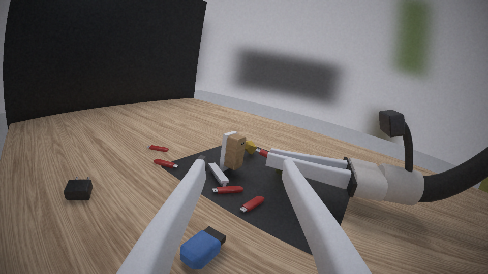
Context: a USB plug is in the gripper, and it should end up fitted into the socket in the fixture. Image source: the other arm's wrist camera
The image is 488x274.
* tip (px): [256, 149]
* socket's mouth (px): [242, 143]
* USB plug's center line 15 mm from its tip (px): [265, 153]
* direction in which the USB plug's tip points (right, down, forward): [-0.89, -0.41, 0.23]
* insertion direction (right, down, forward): [-0.83, -0.29, 0.47]
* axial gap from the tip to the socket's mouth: 26.8 mm
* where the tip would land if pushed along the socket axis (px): [241, 144]

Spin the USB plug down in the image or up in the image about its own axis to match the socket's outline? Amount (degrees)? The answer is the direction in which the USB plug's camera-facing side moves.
Unclear from this view: probably between 61 degrees up and 24 degrees down. I'd look again from closer, or from another side.

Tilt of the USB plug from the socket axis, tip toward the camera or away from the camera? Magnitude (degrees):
Can't tell exactly from this view: somewhere between 51 degrees toward and 8 degrees toward. I'd look again from closer, or from another side.

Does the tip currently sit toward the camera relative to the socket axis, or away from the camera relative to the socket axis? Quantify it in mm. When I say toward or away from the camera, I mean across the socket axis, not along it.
Hard to tell from this view: somewhere between 8.0 mm toward and 6.0 mm away. A closer look or another angle would help.

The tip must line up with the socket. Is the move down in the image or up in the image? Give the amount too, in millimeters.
up, 1.6 mm
